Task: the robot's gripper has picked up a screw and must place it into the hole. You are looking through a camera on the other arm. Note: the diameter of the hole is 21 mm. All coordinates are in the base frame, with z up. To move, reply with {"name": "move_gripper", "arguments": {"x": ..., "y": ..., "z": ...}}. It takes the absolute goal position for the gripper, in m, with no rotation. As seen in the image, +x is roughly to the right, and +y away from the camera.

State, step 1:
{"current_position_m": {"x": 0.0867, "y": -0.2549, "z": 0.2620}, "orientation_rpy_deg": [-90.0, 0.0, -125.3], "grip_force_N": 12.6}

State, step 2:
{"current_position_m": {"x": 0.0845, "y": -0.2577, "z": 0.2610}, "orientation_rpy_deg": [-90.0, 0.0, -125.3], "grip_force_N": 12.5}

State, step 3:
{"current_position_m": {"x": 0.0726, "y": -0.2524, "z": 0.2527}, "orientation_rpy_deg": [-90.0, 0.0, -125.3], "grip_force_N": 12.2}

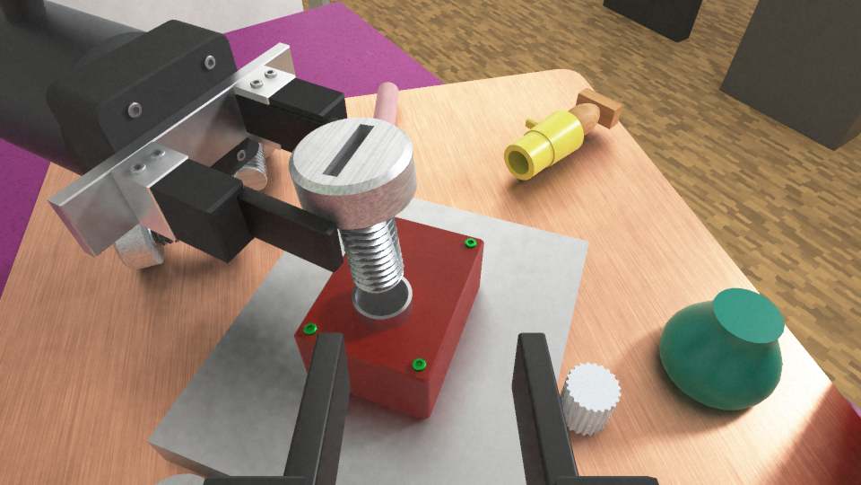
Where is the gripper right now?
{"x": 0.0726, "y": -0.2524, "z": 0.2527}
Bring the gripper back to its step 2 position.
{"name": "move_gripper", "arguments": {"x": 0.0845, "y": -0.2577, "z": 0.2610}}
